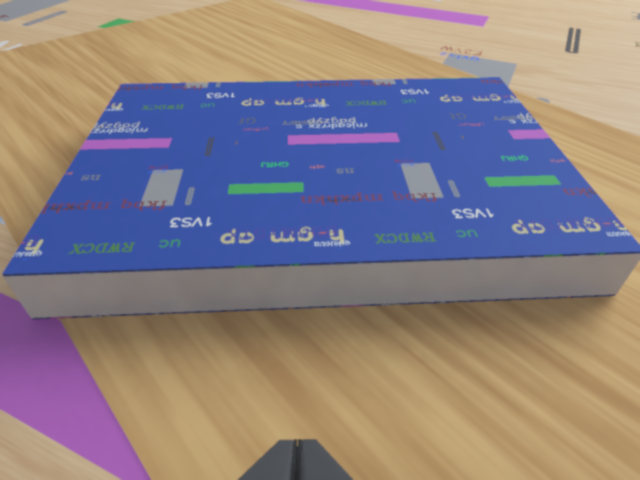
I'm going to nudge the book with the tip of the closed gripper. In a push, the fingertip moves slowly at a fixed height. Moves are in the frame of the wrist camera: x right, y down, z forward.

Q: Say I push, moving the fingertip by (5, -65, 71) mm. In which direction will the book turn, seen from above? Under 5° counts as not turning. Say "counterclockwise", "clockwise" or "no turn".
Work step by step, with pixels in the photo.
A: The push goes from (298, 462) to (319, 212).
In the photo, it goes mostly up.
The center of mass is at (321, 169). Projected to the push's height, it's at (320, 180).
The push's line passes through the center of mass.
Pushing up, through the center of mass, slides it with almost no turn.
Answer: no turn

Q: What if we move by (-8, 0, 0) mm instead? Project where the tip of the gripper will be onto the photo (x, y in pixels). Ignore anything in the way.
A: (265, 462)

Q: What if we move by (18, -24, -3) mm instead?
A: (373, 369)
